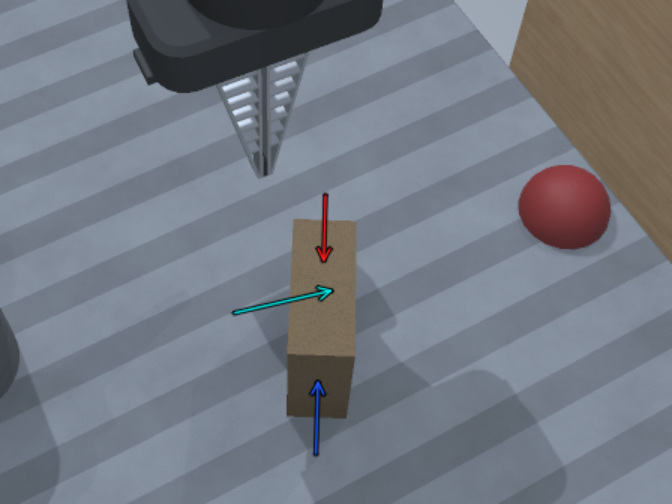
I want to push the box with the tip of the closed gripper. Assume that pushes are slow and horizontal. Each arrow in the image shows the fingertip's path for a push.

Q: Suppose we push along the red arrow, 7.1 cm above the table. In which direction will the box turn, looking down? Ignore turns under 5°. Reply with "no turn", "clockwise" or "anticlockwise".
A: no turn
